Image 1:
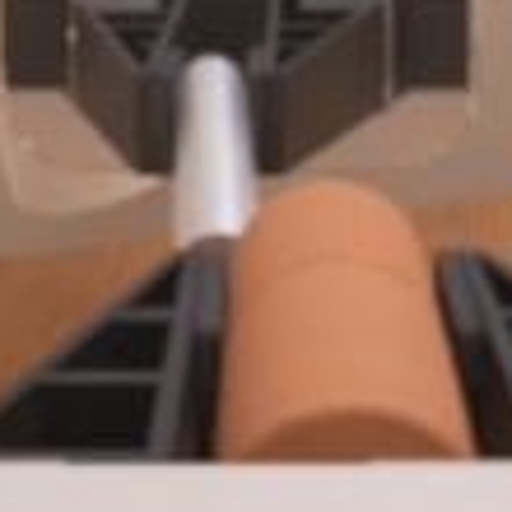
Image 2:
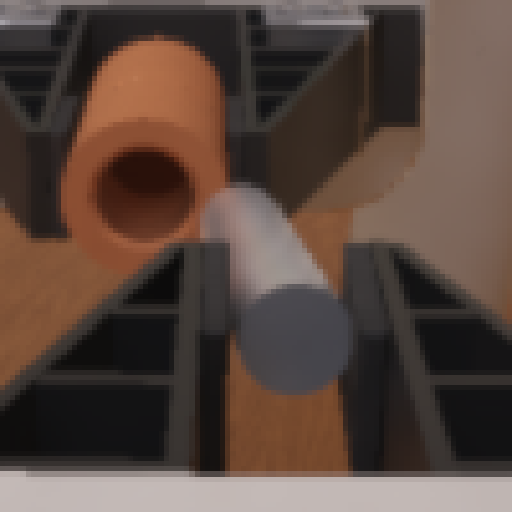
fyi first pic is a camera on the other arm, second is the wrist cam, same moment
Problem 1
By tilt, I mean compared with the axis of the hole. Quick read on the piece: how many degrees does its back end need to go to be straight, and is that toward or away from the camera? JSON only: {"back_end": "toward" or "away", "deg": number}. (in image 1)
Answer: {"back_end": "away", "deg": 8}
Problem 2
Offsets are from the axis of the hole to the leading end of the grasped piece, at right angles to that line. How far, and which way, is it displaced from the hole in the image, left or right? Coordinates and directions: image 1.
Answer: 11.9 mm left
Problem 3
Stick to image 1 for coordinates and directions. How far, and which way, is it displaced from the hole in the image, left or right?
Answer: 11.9 mm left
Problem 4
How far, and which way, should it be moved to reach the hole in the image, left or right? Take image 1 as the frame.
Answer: 11.9 mm right
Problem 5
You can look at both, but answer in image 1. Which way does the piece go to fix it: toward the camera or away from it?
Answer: Toward the camera, 2.1 mm.
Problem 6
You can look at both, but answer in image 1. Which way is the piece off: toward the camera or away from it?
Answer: Away from the camera, 2.1 mm.
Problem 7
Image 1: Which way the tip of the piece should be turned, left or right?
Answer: It should be turned to the left.
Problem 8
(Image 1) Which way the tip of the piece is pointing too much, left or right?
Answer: It points too much to the right.
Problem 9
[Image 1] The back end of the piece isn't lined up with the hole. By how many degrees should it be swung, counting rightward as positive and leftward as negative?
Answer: +4°
